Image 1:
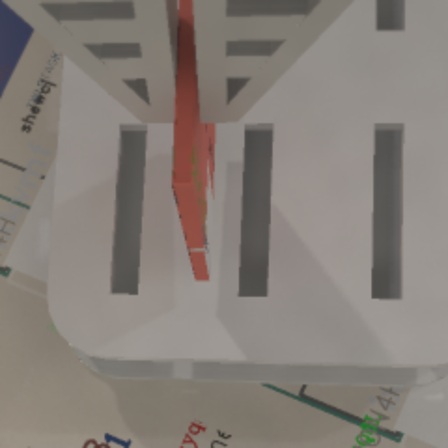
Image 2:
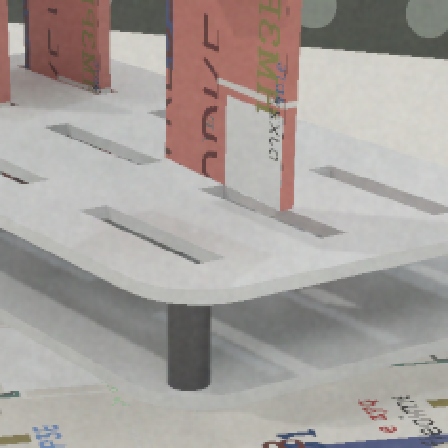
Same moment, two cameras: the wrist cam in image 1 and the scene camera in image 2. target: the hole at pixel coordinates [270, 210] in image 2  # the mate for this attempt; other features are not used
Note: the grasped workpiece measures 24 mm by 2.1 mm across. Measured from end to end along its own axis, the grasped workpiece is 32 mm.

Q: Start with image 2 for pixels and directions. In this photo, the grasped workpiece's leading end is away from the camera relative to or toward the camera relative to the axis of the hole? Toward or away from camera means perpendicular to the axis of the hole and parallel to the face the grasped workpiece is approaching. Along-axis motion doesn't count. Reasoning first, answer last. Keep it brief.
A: Image 2: leading end at [227, 182], hole at [270, 210]
Image 1: leading end at [205, 195], hole at [256, 208]
Let g be the gap along the axis, d the offset away from image 2's camera, and s the offset to the right in image 2
s ≈ -5.5 mm
In image 2 it looks 3.2 mm out along the axis: 0.96 g + 0.28 d = 3.2
In image 1 it looks 1.4 mm out along the axis: 0.41 g + 0.75 d - 0.52 s = 1.4
Solving: g = 4.6 mm, d = -4.5 mm
So: toward

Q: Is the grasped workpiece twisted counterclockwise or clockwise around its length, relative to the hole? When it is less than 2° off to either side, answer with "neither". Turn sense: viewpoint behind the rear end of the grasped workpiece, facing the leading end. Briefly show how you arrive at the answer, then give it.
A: Across its leading end, its midline runs from [220, 184] to [233, 181]
Matched to the hole, that would run from [220, 184] to [234, 181]
So it's rolled about 0°
So: neither

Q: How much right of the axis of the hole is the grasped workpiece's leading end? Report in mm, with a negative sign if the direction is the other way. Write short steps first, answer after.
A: Leading end at [227, 182], hole at [270, 210]
Gap along the axis ≈ 4.7 mm
Pushed straight in, it lands at [226, 219]
Its miss has a component of 43.2 px left
Scale that way ≈ 7.92 px/mm
Offset = 43.2 / 7.92 = 5.5 mm
So: -5.5

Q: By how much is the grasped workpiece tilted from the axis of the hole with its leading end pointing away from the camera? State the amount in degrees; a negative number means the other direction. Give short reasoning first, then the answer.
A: If it were straight, the grasped workpiece would be seen about 75° from end-on
It's seen about 71° from end-on
Its rear end leans 75 - 71 = 4° toward the camera, so its leading end points away from the camera
So: 4

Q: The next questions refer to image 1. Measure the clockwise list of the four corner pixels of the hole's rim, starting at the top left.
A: [244, 123], [273, 123], [267, 297], [238, 296]

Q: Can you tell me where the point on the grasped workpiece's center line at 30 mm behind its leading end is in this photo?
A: [188, 78]

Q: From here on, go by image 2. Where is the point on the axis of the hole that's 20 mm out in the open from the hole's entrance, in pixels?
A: [274, 53]

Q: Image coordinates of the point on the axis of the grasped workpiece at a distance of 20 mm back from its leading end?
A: [230, 22]

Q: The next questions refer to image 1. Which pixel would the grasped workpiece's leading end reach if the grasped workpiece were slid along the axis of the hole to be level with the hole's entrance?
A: [206, 210]
